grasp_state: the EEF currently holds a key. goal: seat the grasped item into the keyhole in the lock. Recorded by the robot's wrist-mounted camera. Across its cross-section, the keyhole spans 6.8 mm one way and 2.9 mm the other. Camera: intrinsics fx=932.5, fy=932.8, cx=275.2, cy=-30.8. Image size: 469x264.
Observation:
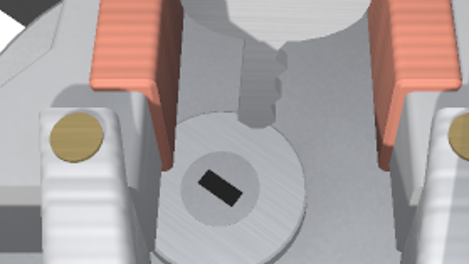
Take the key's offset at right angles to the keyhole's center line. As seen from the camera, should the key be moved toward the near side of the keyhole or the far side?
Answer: near
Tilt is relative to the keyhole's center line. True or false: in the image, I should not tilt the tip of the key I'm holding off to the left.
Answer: True
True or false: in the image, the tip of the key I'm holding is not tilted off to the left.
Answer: False
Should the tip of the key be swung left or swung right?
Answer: It should be swung right.
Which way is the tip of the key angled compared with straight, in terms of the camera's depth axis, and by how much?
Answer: Away from the camera, 6.0°
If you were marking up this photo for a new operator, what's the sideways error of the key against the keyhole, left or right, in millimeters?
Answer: Right, 6.5 mm
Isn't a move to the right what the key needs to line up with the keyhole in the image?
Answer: No
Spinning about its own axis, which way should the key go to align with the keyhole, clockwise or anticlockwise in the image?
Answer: It should go clockwise.
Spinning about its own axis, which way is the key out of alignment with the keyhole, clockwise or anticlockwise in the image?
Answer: It's out anticlockwise.
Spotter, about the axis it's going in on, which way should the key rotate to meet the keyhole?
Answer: Clockwise
